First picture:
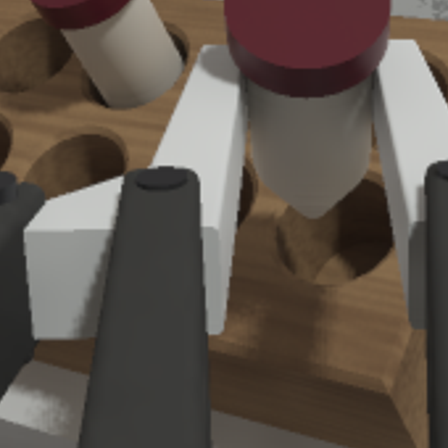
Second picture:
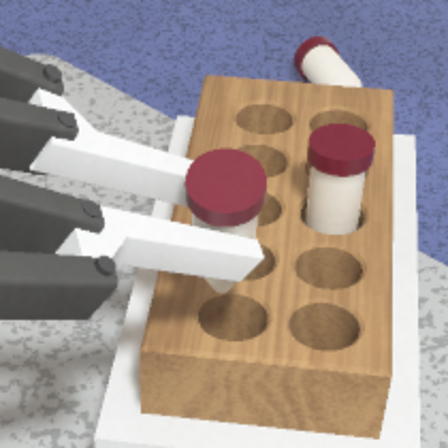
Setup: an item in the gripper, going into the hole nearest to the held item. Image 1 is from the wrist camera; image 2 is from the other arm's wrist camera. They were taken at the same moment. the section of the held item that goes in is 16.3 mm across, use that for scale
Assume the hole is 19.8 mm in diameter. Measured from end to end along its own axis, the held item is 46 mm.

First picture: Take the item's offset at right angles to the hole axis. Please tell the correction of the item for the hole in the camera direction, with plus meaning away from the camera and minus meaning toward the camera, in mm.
+3 mm
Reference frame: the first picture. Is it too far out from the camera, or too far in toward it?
Too far in toward the camera, 3 mm.
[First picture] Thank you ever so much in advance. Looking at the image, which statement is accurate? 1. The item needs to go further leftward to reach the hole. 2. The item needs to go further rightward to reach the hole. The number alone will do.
2
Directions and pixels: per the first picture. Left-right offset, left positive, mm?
2 mm
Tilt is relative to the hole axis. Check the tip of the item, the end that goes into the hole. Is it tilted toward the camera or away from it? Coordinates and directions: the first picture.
Away from it
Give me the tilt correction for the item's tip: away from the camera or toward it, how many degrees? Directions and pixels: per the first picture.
Toward the camera, 10°
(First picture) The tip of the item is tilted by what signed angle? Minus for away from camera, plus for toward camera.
-10°
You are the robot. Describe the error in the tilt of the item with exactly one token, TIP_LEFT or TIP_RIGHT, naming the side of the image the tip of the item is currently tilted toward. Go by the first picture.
TIP_LEFT
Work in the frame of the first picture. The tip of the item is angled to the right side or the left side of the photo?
It is angled to the left side.
